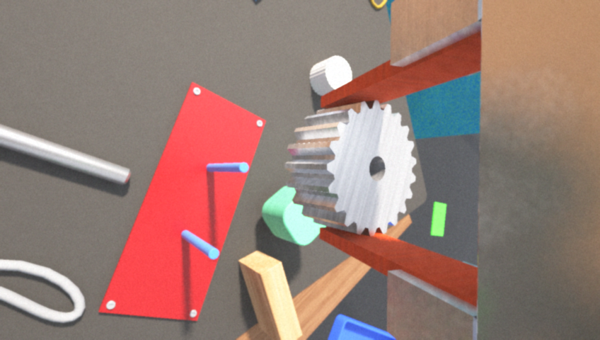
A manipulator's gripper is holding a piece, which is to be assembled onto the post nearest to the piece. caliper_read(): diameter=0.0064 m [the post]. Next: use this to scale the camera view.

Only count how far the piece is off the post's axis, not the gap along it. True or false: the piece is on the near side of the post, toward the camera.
True
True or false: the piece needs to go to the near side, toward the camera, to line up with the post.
False
